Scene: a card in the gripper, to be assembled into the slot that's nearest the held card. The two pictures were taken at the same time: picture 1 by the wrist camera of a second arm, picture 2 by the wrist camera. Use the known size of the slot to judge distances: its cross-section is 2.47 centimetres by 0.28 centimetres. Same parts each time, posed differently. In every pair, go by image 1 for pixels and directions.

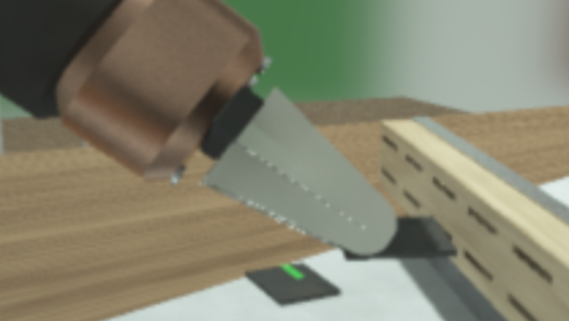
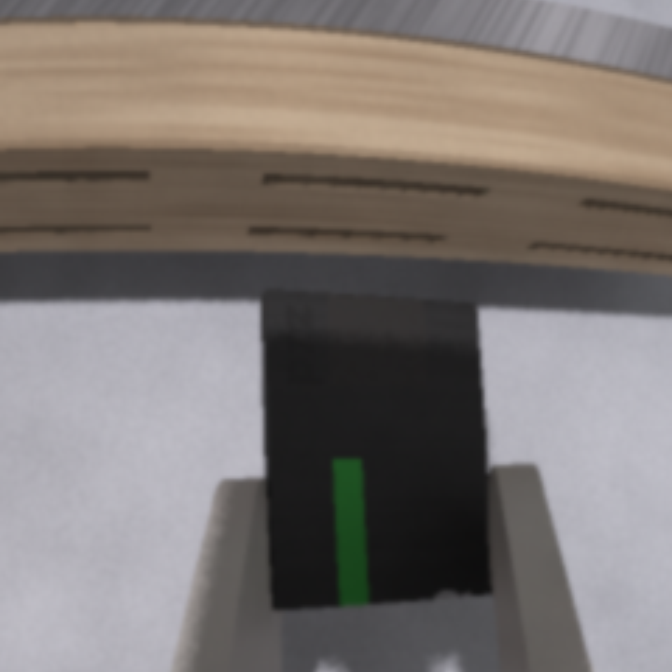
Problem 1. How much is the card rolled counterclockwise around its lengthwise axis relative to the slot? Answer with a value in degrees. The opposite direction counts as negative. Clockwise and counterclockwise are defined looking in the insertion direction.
-7

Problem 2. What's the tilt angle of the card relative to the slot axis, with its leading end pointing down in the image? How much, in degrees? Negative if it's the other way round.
0

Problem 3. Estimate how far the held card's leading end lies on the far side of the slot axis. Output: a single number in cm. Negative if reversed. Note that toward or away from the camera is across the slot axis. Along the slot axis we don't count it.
+0.1

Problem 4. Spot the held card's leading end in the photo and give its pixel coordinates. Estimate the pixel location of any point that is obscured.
(445, 235)

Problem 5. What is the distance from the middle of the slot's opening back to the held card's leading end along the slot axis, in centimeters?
1.1 cm

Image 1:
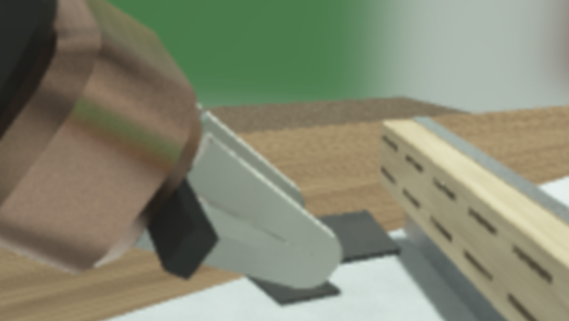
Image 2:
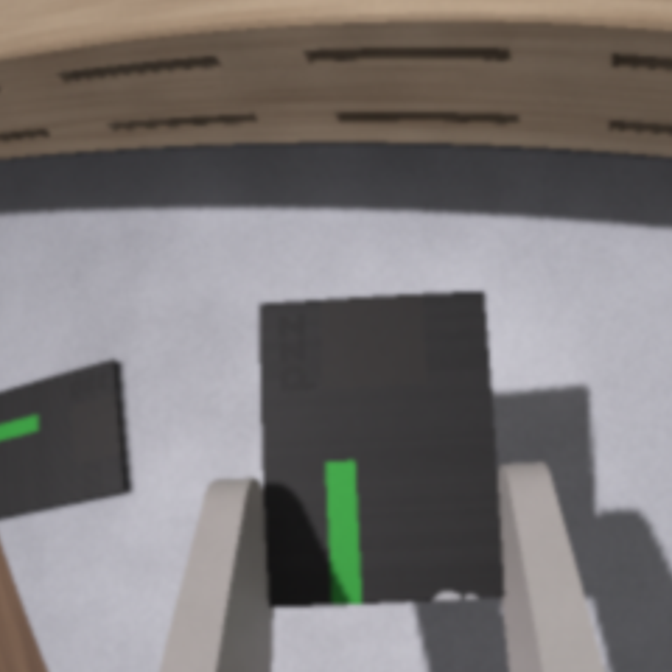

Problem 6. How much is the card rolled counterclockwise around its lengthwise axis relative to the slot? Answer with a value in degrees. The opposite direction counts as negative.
-10

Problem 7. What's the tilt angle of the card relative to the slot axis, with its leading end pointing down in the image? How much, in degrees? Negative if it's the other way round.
-7

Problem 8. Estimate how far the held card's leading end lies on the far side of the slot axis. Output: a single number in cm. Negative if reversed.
+0.1

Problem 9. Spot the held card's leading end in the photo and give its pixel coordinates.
(383, 231)

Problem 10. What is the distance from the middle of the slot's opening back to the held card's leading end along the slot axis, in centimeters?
3.0 cm

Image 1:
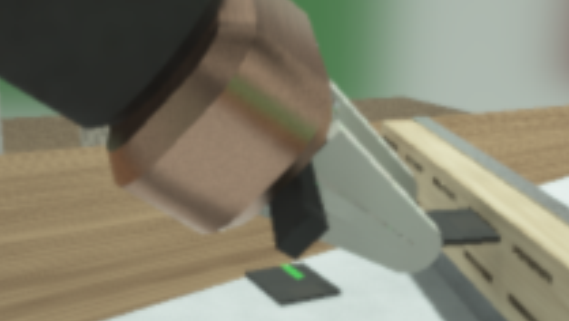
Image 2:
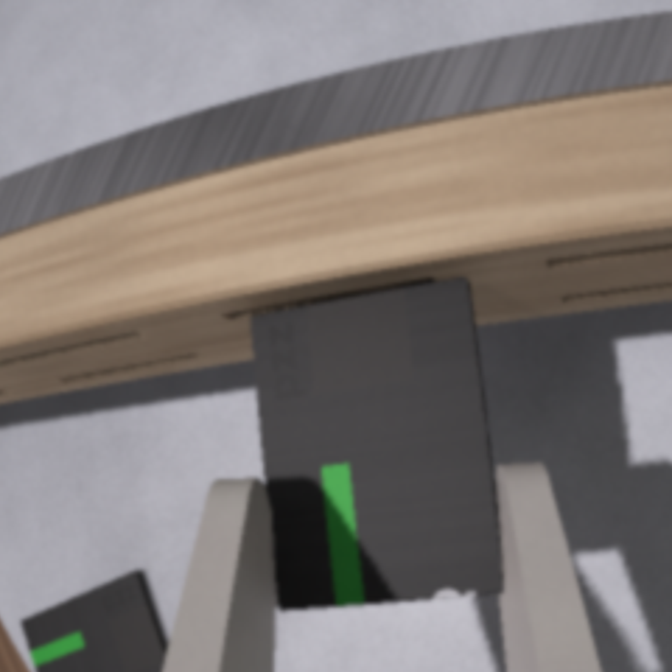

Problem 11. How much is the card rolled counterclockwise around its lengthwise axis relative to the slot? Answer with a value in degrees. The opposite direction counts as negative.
-2

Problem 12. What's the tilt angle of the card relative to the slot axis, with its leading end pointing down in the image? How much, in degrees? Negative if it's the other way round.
-2

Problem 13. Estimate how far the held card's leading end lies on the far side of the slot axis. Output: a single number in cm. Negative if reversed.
-0.4

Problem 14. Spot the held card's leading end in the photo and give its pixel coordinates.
(484, 224)

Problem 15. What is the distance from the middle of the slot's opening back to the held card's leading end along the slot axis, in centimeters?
0.1 cm

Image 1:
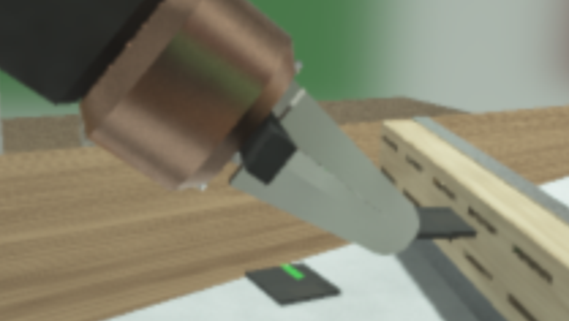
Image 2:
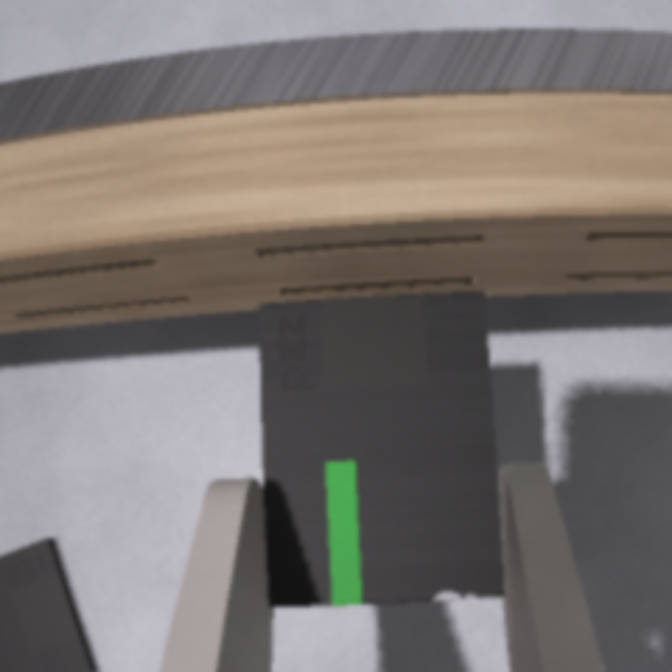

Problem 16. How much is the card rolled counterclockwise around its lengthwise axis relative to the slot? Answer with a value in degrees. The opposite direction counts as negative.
0

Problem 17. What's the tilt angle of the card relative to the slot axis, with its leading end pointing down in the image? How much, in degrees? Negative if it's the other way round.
0

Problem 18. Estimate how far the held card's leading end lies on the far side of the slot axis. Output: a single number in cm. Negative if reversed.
0.0

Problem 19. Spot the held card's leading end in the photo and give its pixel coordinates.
(463, 221)

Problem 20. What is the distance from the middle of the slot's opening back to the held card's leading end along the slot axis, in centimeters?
0.6 cm

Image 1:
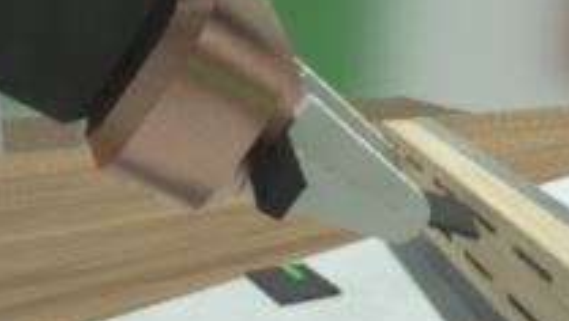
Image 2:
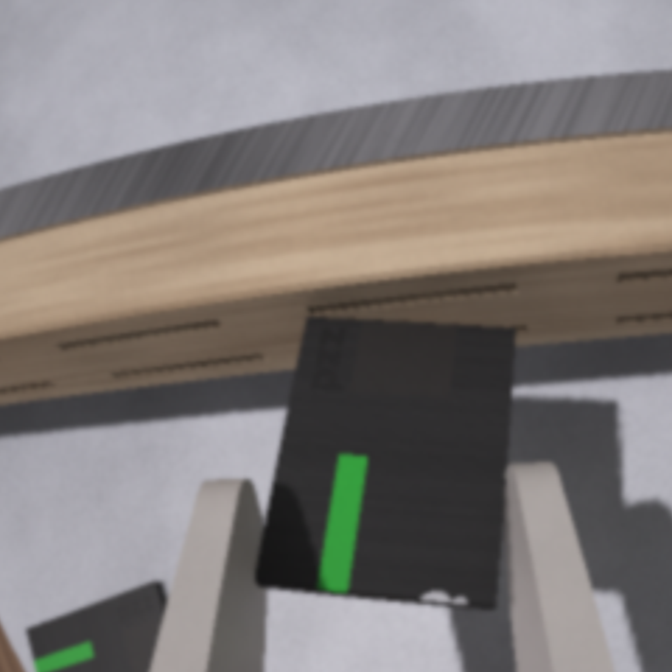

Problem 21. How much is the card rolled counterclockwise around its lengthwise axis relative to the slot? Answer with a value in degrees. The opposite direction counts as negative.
-8

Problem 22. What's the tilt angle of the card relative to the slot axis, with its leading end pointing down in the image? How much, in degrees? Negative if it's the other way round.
+17

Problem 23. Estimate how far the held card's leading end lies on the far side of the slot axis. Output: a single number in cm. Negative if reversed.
0.0

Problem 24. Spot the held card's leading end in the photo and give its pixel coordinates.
(471, 220)

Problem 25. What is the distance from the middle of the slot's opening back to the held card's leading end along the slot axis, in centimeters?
0.3 cm
